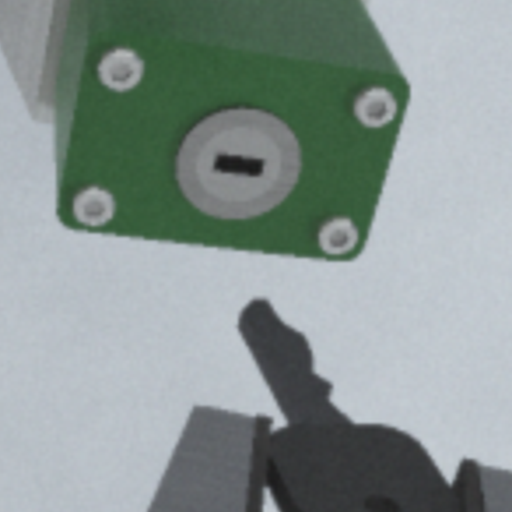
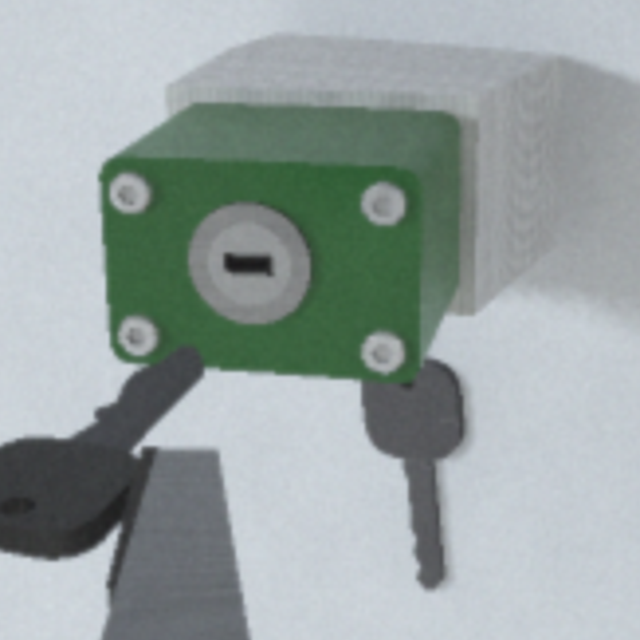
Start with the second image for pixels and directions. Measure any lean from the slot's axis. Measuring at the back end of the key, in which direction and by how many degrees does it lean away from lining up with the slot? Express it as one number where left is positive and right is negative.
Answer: +8°
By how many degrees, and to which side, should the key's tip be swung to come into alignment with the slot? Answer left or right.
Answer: 8 degrees, left
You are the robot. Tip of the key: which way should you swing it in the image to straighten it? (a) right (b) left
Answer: b
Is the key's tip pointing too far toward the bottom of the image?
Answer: No
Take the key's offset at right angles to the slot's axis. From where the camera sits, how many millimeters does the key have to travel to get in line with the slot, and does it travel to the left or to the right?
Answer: 2.7 mm, to the left
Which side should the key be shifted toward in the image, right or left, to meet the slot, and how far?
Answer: Left, 2.7 mm
